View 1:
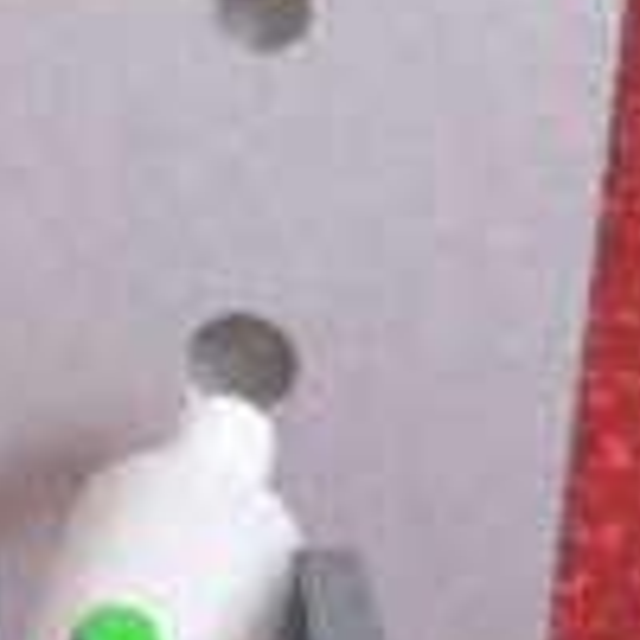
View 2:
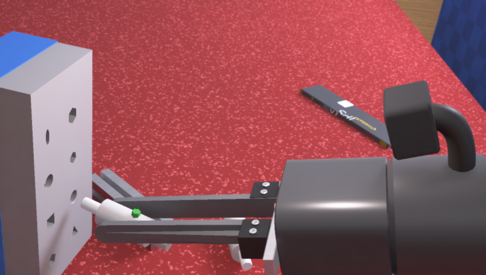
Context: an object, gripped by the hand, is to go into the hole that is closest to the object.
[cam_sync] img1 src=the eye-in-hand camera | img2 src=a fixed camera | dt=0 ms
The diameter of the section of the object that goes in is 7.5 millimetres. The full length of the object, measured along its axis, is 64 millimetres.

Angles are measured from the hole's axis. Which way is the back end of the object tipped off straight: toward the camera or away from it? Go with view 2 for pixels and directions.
The back end is tipped toward the camera.
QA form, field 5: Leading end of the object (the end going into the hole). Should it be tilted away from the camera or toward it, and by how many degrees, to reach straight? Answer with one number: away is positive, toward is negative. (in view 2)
-4°
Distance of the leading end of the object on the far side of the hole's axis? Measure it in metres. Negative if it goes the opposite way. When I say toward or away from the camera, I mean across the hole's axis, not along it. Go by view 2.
0.0006
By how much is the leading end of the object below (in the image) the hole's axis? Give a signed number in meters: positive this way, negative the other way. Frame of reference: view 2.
0.0019
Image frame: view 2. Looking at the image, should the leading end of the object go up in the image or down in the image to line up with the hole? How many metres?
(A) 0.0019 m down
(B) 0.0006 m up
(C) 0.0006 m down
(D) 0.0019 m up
D
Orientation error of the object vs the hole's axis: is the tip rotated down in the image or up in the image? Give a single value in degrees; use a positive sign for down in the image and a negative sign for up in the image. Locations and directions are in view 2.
-10
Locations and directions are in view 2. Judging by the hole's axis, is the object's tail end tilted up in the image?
No
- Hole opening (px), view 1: (239, 367)
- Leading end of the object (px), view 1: (225, 436)
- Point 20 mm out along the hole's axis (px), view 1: (229, 503)
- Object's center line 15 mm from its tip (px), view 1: (183, 557)
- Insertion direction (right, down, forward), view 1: [0.07, -0.42, 0.90]
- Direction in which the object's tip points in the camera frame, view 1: [0.22, -0.49, 0.84]
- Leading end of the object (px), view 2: (83, 202)
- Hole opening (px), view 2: (73, 196)
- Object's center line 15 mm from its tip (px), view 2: (103, 211)
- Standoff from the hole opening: 0.0076 m
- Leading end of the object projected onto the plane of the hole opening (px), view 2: (73, 199)
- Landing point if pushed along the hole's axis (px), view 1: (228, 387)
